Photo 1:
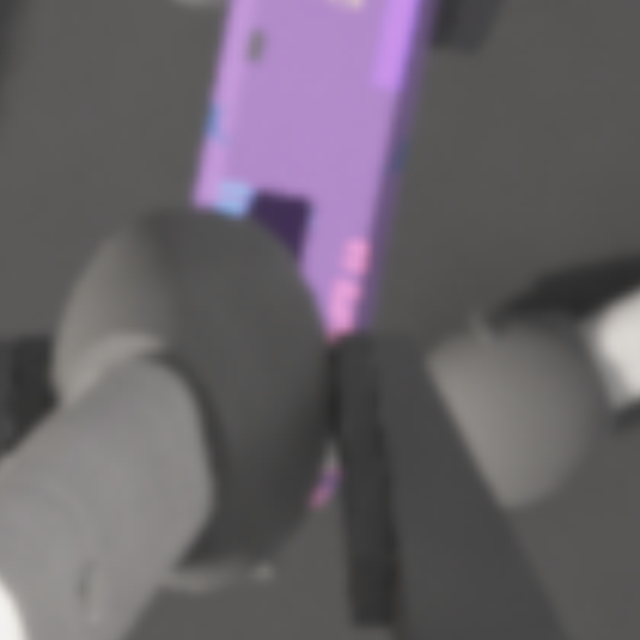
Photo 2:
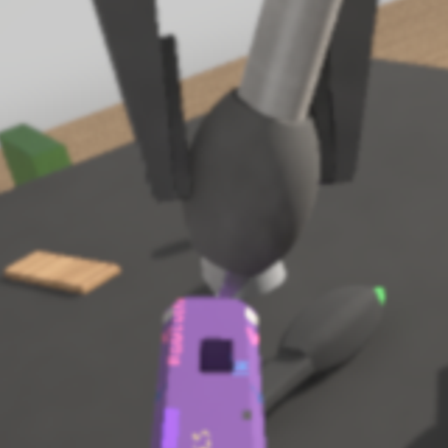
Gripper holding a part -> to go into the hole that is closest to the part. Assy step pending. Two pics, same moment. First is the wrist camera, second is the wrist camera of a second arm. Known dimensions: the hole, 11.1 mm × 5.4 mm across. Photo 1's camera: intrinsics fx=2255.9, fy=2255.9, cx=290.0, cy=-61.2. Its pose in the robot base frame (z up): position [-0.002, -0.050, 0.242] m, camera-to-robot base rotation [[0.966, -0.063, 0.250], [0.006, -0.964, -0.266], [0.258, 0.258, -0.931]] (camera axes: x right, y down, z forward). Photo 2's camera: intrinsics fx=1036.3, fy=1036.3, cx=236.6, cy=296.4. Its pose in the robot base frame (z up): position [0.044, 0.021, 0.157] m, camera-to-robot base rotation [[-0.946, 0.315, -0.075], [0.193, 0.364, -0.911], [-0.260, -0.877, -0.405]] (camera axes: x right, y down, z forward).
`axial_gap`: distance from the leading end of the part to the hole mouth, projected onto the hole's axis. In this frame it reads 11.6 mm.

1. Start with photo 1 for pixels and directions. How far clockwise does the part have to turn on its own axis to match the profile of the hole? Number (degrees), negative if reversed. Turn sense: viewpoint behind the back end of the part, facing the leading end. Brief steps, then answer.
Across its leading end, its midline runs from [258, 270] to [274, 354]
Matched to the hole, that would run from [274, 271] to [258, 352]
So it's rolled about 22° counterclockwise
So: 22

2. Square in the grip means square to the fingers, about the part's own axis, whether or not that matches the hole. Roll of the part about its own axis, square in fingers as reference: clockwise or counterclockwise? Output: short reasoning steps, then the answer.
Across its leading end, its midline runs from [258, 270] to [274, 354]
Square in the fingers, that would run from [266, 270] to [266, 354]
So it's rolled about 11° counterclockwise
So: counterclockwise

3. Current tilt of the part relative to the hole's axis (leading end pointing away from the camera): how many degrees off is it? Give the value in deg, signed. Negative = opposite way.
1
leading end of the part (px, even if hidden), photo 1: [266, 312]
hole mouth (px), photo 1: [271, 260]
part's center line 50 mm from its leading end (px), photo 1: [11, 610]
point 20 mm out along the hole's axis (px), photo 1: [263, 355]
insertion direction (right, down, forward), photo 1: [0.02, -0.18, 0.98]
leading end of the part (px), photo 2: [218, 286]
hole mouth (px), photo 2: [216, 355]
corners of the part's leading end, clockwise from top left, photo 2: [202, 276], [218, 277], [234, 297], [217, 296]
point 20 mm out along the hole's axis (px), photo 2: [218, 233]
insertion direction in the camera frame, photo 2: [-0.03, 0.90, 0.44]
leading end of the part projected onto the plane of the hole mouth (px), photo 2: [216, 355]
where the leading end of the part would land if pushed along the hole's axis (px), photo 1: [270, 260]
